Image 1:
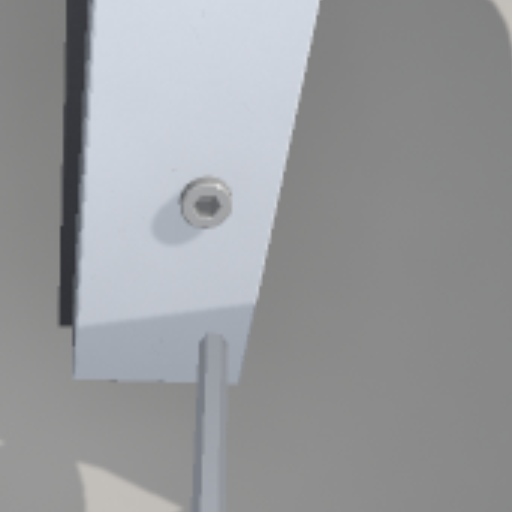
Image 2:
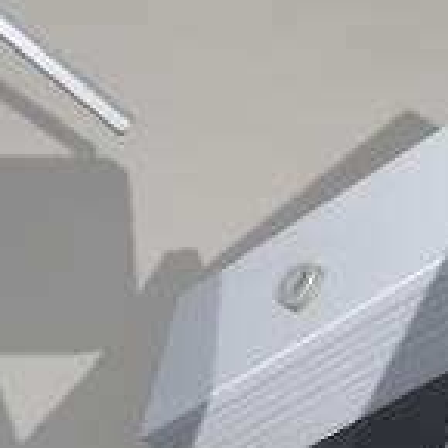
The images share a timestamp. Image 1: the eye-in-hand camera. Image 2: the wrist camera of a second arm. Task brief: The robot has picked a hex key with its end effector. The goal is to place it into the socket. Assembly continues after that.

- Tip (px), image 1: (213, 342)
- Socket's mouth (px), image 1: (206, 207)
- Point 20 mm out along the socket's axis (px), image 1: (218, 276)
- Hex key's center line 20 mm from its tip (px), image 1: (210, 441)
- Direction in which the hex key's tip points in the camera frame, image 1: [0.08, -0.74, 0.67]
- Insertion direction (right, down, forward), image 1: [-0.04, -0.73, 0.68]
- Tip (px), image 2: (128, 127)
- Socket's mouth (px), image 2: (296, 282)
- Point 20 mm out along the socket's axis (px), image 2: (208, 220)
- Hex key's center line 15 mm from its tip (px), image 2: (56, 68)
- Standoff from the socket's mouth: 0.041 m
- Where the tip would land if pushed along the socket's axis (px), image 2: (313, 259)
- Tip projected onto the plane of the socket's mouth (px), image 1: (190, 188)

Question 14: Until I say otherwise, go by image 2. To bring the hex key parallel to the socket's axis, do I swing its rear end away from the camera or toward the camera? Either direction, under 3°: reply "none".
Toward

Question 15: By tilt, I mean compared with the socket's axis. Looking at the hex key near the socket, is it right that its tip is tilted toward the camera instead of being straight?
Yes

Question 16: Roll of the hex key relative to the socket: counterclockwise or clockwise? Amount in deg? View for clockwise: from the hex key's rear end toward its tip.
Hard to tell from this view: somewhere between 10° clockwise and 21° counterclockwise. A closer look or another angle would help.

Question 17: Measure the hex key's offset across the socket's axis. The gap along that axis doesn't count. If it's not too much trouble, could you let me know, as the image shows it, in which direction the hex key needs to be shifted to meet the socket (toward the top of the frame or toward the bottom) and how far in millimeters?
Toward the bottom of the frame, 5 mm
